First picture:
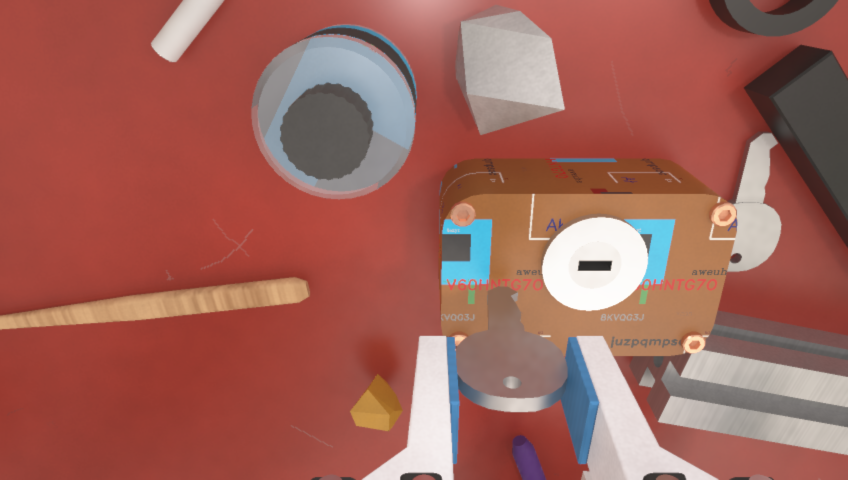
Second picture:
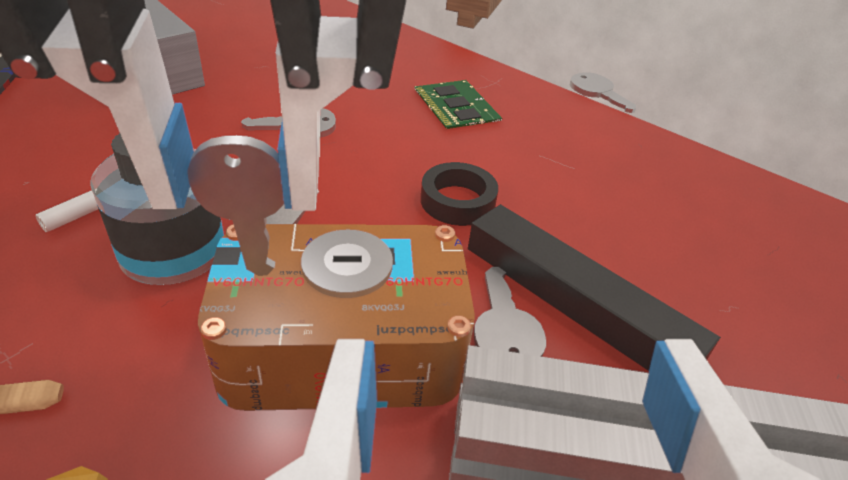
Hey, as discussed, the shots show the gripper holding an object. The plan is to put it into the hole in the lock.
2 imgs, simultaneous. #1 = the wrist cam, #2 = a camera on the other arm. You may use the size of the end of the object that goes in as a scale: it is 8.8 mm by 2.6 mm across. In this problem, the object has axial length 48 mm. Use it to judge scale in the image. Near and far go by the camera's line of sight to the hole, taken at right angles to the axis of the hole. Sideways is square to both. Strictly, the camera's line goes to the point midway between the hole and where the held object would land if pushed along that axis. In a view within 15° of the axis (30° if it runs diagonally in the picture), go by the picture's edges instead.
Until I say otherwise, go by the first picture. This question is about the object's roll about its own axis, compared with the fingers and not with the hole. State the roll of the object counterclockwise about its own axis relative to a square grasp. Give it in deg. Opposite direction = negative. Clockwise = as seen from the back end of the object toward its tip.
0

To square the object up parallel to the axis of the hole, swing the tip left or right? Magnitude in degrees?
4 degrees left

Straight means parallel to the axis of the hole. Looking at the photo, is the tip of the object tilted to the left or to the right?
To the right.
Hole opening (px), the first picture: (594, 265)
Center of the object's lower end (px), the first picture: (502, 290)
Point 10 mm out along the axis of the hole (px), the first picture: (605, 283)
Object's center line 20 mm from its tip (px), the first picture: (506, 330)
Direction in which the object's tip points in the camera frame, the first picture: [0.08, -0.42, 0.90]
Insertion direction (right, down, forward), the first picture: [0.00, -0.42, 0.91]
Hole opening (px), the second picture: (347, 259)
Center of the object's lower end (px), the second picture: (263, 272)
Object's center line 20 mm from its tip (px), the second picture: (250, 223)
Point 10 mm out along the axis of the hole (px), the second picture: (347, 235)
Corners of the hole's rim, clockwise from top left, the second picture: (332, 255), (362, 255), (362, 262), (332, 262)
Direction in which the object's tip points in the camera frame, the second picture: [0.00, 0.74, 0.67]
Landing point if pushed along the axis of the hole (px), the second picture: (263, 275)
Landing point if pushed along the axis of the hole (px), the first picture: (502, 288)
